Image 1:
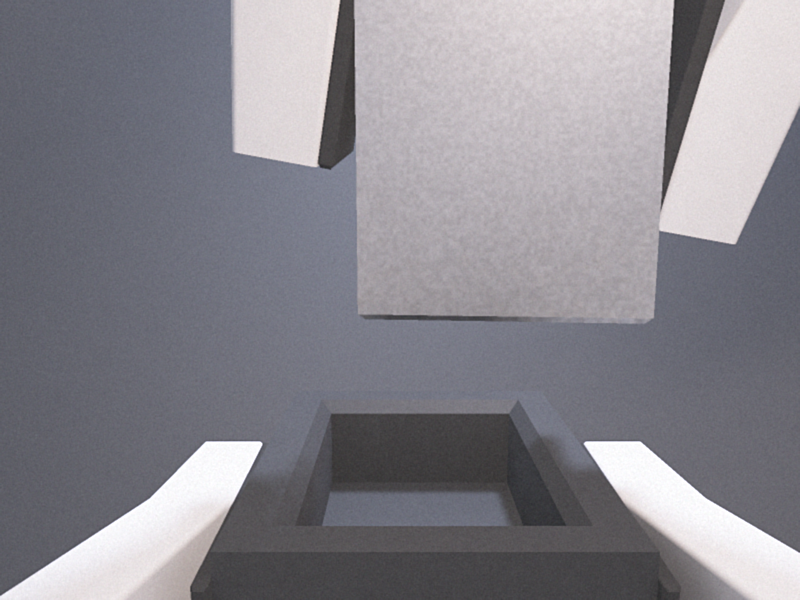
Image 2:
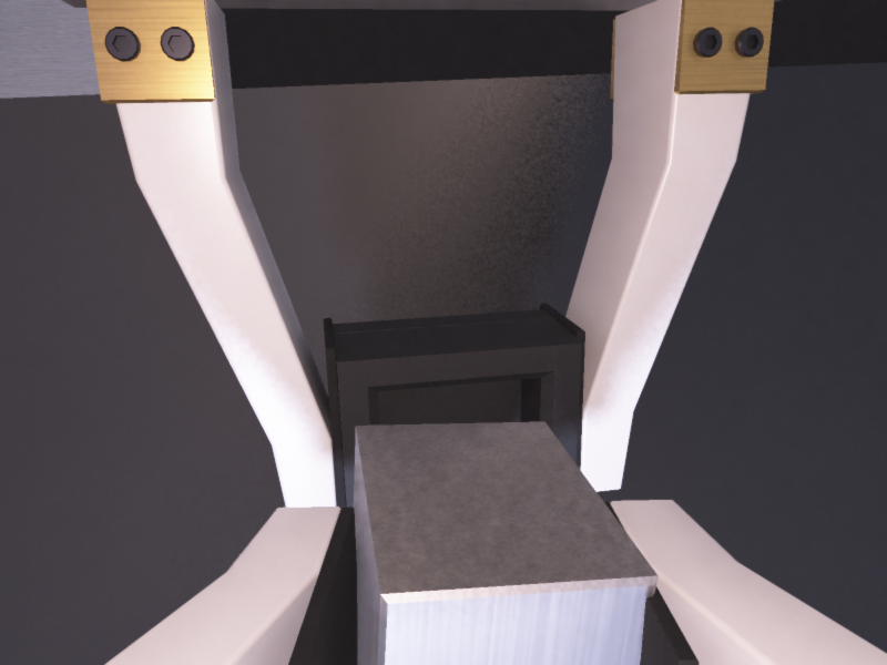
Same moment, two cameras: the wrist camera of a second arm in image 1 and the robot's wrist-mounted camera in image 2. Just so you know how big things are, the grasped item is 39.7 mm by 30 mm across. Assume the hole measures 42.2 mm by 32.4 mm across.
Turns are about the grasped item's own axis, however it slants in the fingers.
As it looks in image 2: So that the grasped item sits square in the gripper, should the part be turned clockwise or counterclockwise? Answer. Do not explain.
counterclockwise
